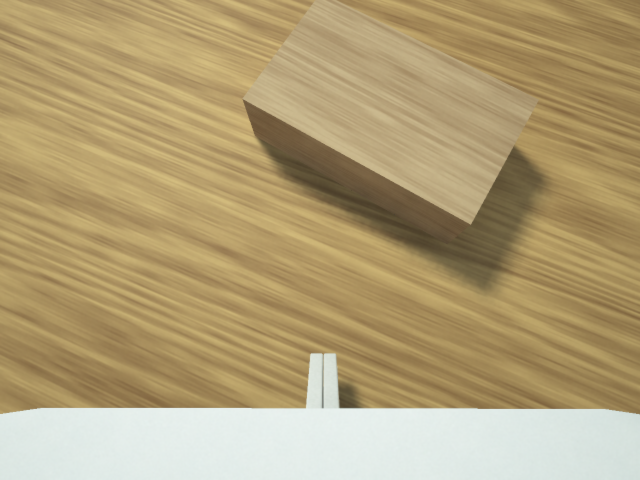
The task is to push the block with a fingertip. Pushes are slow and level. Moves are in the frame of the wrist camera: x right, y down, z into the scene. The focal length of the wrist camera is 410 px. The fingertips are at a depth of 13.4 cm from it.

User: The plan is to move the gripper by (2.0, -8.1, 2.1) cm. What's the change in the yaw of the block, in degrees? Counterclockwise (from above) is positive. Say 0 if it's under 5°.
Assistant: 0
